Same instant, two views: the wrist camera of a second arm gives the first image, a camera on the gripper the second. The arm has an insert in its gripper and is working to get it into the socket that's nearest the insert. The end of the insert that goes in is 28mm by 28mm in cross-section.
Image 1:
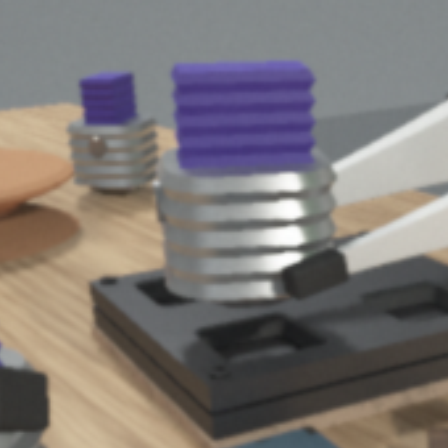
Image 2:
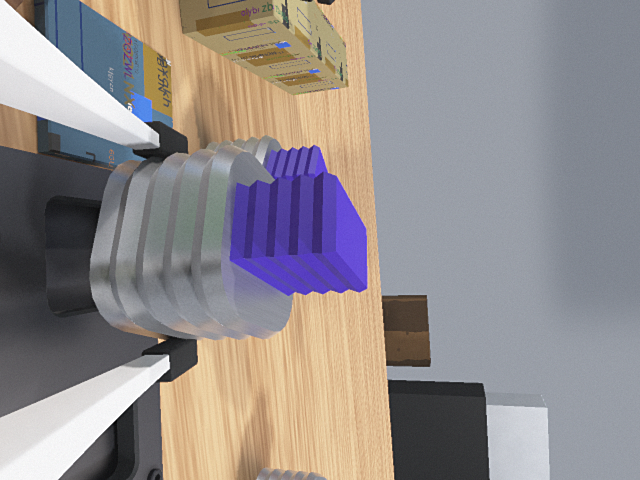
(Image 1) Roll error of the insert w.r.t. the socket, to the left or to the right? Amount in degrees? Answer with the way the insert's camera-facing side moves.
18.5° left
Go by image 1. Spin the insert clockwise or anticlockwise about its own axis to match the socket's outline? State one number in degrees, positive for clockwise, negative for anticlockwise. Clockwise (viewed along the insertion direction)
-18.5
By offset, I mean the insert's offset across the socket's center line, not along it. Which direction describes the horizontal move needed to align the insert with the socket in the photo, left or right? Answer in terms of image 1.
Right
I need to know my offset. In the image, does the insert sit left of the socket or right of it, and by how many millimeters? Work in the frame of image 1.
Left of it, 2.3 mm
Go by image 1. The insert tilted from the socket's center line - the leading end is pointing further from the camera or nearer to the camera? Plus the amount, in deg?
1.4° further
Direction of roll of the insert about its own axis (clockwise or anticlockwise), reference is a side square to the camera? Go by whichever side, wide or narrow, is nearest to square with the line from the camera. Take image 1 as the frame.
anticlockwise
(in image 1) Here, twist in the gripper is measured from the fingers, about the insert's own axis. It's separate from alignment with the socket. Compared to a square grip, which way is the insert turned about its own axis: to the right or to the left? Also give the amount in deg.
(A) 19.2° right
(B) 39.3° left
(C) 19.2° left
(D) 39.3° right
C
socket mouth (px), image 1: (259, 336)
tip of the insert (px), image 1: (249, 299)
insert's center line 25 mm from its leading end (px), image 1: (246, 212)
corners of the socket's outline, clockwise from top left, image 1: (192, 330), (281, 311), (328, 342), (235, 363)
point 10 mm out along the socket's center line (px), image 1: (257, 303)
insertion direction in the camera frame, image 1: [0.02, 0.89, 0.45]
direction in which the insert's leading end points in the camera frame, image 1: [0.00, 0.88, 0.47]
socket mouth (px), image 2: (94, 255)
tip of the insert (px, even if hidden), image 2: (133, 256)
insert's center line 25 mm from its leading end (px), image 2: (213, 249)
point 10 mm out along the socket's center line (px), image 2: (124, 253)
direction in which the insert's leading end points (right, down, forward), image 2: [-0.96, 0.08, 0.28]
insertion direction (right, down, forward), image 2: [-0.96, 0.05, 0.28]
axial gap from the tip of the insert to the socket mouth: 11.4 mm
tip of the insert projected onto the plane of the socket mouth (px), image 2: (99, 258)
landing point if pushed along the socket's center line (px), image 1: (251, 336)
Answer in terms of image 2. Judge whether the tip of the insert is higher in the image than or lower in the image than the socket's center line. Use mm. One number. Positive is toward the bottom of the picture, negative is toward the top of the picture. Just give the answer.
0.9
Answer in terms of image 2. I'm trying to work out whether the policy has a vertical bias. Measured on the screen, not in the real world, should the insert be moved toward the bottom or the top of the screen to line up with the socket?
Top
